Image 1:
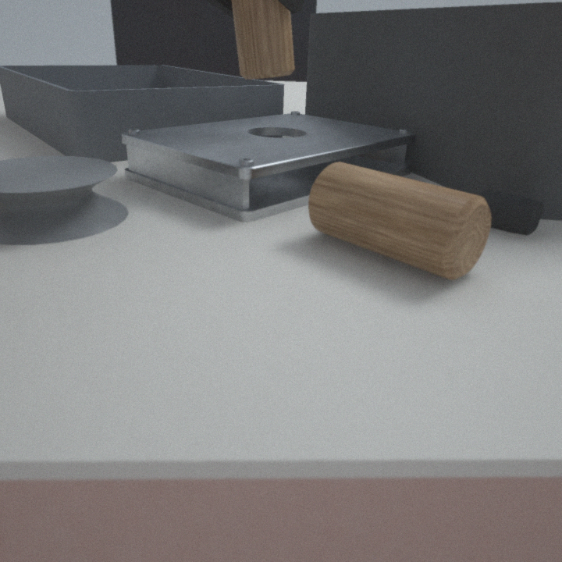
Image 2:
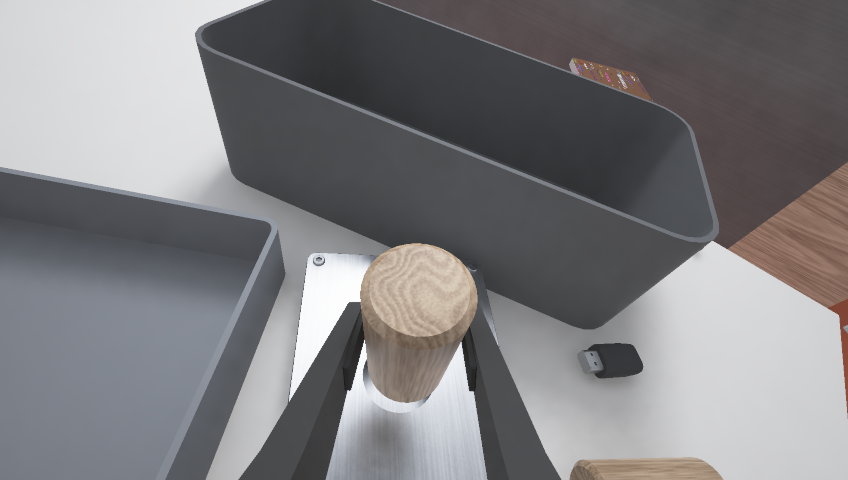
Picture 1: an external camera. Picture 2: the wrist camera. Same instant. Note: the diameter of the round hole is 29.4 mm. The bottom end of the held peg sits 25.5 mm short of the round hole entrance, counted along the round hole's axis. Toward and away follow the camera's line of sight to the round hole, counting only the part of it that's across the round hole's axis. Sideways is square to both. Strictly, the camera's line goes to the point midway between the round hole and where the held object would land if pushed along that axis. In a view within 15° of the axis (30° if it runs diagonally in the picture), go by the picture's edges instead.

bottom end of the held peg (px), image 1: (267, 76)
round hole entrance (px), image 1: (277, 132)
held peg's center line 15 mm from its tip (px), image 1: (264, 41)
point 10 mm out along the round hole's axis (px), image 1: (277, 111)
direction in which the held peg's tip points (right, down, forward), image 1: [0.09, 0.91, 0.41]
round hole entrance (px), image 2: (399, 373)
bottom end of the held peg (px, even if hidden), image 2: (406, 363)
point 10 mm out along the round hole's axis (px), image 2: (403, 364)
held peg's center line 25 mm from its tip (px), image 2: (410, 337)
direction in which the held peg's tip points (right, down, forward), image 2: [-0.09, 0.57, 0.82]
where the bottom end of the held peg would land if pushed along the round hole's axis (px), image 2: (395, 387)
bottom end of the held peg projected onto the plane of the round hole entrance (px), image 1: (266, 132)
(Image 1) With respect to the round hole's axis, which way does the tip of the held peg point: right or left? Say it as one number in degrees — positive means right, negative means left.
7
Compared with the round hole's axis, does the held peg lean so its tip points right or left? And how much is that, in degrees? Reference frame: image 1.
7° right
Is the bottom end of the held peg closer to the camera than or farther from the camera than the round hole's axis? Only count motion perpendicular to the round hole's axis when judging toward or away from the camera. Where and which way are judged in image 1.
closer
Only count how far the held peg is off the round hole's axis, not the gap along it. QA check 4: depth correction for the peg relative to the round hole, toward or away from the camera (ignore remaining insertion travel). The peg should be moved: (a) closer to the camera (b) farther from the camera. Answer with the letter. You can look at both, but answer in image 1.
b
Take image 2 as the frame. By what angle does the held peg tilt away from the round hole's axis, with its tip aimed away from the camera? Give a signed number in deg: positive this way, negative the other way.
6
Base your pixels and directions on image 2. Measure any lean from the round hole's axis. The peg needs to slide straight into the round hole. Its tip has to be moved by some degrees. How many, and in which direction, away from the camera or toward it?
6 degrees, toward the camera.
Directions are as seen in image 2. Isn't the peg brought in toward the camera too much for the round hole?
Yes
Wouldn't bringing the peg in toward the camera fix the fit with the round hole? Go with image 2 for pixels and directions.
No
